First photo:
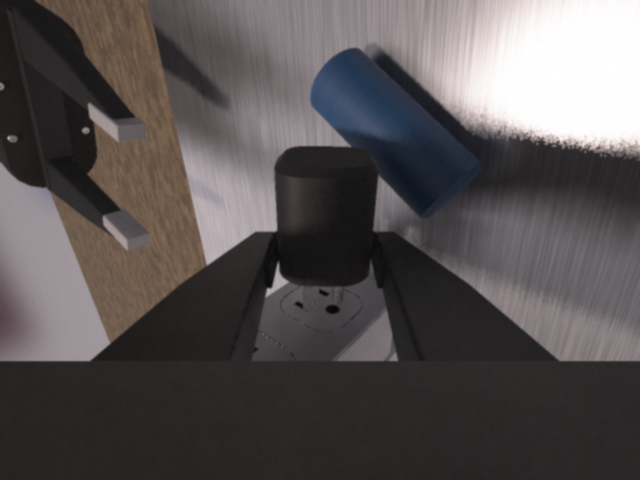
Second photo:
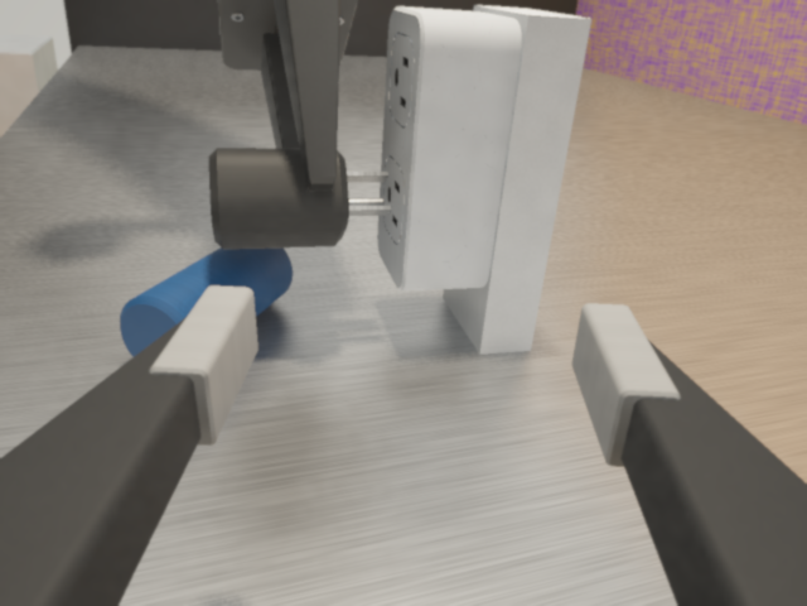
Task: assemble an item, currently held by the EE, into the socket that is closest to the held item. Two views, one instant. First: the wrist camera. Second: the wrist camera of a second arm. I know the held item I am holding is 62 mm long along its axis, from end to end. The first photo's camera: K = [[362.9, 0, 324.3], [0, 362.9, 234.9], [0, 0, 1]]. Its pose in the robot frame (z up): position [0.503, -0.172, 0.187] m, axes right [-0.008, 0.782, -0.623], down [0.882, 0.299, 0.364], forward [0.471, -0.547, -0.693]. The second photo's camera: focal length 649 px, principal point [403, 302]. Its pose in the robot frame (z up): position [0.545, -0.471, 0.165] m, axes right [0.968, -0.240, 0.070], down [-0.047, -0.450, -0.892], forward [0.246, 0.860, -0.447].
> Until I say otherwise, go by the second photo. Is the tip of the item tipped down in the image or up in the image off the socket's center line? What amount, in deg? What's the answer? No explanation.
0°
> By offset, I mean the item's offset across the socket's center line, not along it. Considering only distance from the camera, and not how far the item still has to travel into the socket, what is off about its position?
It is too far from the camera
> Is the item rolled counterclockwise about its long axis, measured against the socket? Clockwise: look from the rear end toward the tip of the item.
yes
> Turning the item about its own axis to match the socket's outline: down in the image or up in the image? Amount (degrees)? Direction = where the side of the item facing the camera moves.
39° down
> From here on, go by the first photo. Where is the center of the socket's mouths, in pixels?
[321, 303]
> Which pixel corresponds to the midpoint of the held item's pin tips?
[323, 300]
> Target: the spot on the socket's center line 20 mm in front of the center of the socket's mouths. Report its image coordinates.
[321, 263]
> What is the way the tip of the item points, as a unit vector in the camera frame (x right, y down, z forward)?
[-0.02, 0.88, 0.47]
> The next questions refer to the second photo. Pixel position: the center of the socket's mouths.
[392, 199]
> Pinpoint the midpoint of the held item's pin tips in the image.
[386, 198]
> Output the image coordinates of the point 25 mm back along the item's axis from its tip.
[318, 199]
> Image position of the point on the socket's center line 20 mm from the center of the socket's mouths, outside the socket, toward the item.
[338, 200]
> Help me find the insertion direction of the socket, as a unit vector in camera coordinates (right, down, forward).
[0.97, -0.05, 0.25]
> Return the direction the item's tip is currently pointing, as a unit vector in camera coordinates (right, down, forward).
[0.97, -0.05, 0.23]
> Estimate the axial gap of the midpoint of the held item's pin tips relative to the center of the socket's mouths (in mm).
2
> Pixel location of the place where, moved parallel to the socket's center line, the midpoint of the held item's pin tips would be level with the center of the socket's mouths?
[392, 198]
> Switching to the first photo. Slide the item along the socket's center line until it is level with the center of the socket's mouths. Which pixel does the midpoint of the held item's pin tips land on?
[323, 304]
